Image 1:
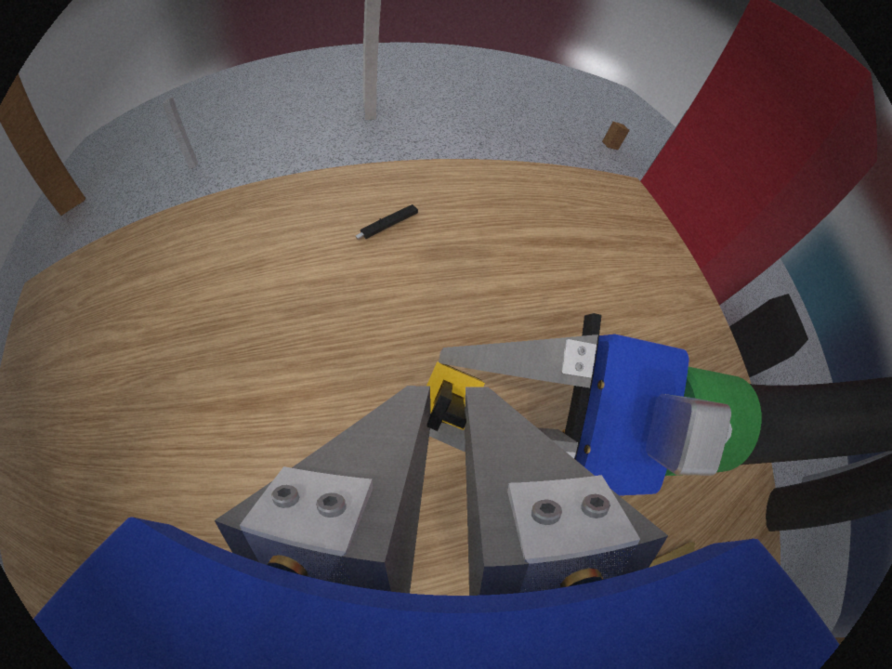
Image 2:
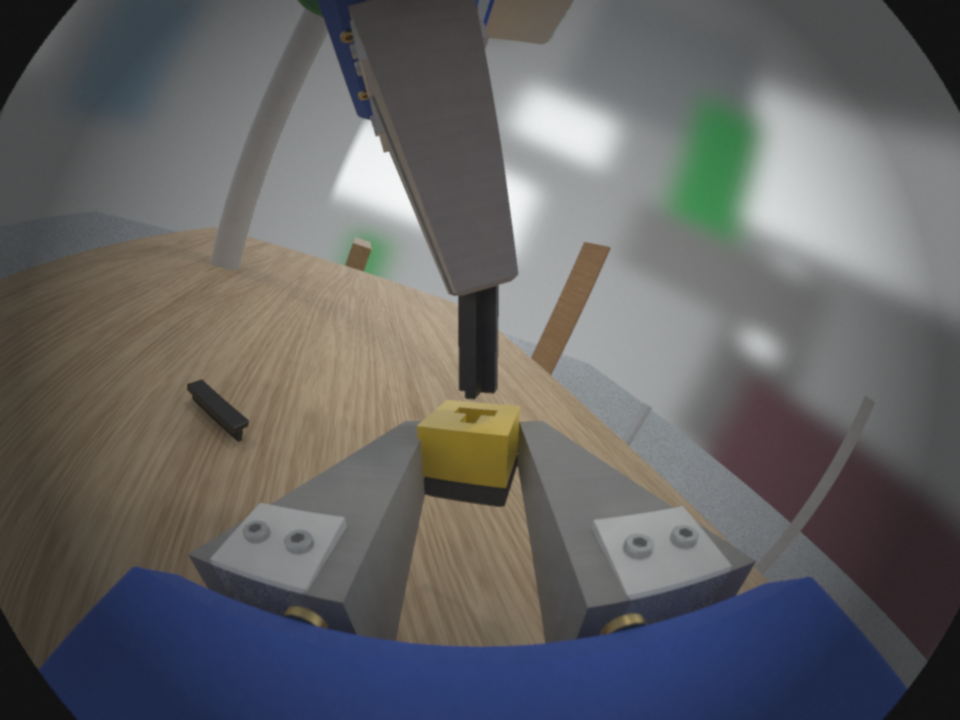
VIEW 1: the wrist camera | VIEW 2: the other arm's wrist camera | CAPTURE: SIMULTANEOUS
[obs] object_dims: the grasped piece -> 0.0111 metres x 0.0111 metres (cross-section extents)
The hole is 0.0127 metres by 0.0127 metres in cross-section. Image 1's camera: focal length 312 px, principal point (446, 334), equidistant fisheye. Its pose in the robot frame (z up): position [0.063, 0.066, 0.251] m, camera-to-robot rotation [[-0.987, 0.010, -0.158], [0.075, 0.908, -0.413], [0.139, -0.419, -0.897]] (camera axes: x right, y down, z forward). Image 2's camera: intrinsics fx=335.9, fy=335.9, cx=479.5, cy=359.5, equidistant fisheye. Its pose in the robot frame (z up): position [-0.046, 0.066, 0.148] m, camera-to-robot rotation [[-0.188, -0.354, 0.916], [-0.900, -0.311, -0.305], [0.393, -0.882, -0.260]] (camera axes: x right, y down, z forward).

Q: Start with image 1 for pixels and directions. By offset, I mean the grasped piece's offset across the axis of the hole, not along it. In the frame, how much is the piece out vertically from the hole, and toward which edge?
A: 1 mm, toward the top edge
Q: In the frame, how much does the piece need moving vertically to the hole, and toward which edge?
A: 1 mm, toward the bottom edge
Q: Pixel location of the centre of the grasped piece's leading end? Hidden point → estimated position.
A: (450, 397)
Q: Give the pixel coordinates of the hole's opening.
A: (450, 396)
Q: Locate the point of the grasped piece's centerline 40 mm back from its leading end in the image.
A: (449, 414)
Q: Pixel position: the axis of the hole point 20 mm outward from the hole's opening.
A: (449, 403)
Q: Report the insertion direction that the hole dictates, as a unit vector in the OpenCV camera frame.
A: [0.02, 0.06, 1.00]
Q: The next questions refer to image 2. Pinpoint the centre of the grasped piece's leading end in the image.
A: (475, 394)
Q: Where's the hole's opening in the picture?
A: (473, 415)
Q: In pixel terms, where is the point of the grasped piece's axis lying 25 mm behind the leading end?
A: (475, 307)
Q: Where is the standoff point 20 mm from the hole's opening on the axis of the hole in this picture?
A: (473, 348)
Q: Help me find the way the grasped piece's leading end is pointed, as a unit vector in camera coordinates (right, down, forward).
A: [0.00, 0.98, 0.18]
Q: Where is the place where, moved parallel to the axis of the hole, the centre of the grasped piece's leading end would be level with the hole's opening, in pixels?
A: (475, 415)
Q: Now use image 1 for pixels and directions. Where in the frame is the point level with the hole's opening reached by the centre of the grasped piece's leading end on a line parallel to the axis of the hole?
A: (450, 395)
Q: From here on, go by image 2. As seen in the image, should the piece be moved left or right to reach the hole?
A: Left
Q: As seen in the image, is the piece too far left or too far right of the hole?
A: Too far right
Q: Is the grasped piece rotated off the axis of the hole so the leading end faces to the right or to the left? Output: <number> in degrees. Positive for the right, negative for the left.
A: 0
